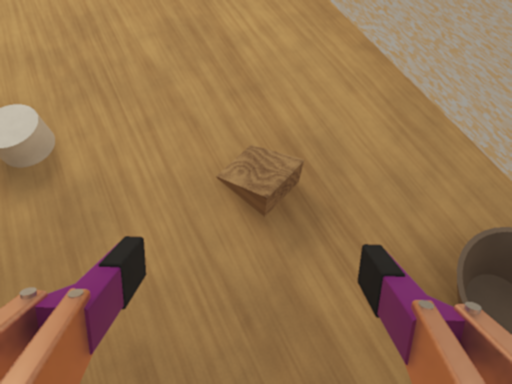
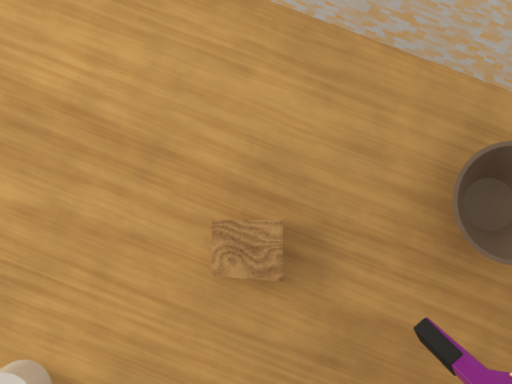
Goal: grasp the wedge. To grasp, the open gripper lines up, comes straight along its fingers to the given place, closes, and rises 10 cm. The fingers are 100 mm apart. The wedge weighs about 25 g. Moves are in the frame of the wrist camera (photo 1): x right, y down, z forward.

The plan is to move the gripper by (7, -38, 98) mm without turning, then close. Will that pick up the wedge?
No.

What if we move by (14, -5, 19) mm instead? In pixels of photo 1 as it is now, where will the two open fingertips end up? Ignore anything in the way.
(183, 240) and (373, 246)

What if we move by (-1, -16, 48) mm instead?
(169, 215) and (333, 221)

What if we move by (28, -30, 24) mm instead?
(212, 191) and (397, 197)

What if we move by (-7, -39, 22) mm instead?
(146, 174) and (333, 181)

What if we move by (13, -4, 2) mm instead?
(174, 246) and (385, 253)

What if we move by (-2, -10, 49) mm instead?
(168, 225) and (330, 230)

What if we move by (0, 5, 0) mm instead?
(145, 268) and (359, 275)

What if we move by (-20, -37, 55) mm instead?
(142, 181) and (301, 186)
